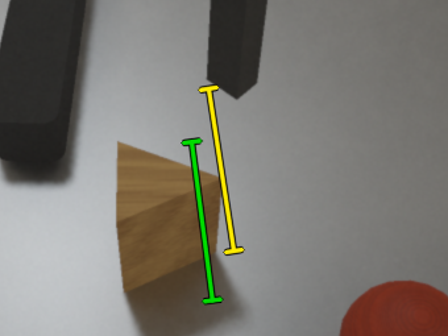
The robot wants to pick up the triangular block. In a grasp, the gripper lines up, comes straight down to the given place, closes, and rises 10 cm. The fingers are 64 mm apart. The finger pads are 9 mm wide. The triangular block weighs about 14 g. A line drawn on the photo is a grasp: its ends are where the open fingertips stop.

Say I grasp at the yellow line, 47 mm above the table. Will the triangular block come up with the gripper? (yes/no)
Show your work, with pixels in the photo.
Open fingertips: (208, 88) and (233, 251)
Way in: clear.
Between the pads: nothing. They close 3 mm short of it.
Answer: no
